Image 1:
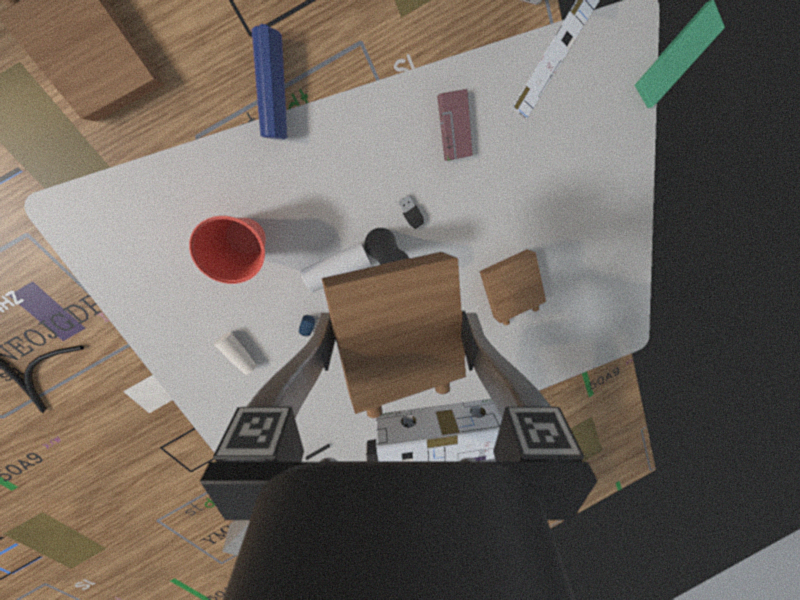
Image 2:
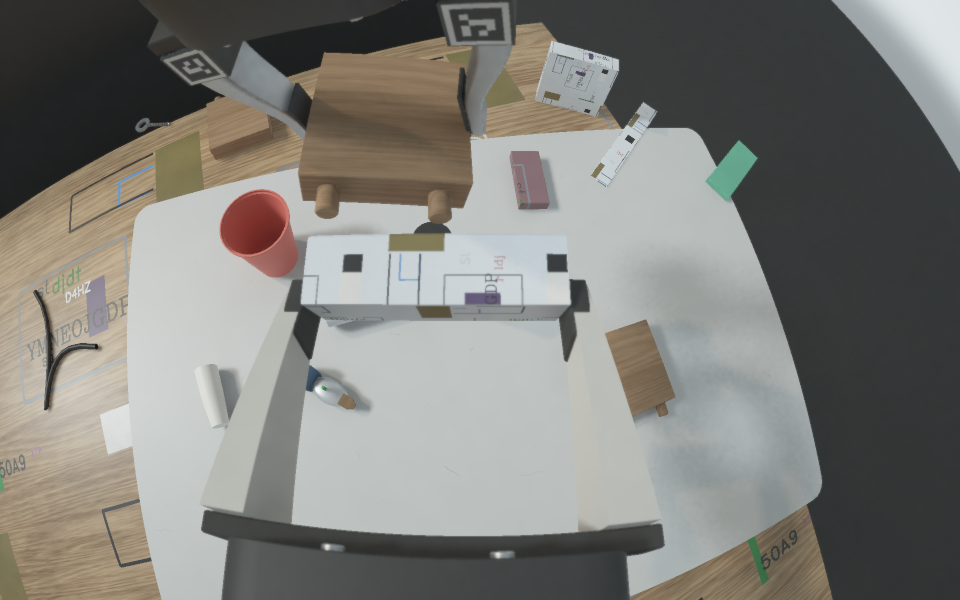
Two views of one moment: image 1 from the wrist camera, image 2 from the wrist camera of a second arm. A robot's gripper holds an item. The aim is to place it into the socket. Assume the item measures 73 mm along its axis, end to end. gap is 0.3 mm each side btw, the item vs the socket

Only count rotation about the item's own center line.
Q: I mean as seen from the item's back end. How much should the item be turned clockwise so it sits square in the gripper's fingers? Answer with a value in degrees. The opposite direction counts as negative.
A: 18.9
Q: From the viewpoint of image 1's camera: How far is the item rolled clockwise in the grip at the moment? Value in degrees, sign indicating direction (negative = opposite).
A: -18.9
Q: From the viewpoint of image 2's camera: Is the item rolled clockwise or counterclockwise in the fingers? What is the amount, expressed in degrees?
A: 18.9° clockwise
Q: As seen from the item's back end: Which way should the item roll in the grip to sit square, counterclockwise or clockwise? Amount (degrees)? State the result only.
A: 18.9° clockwise
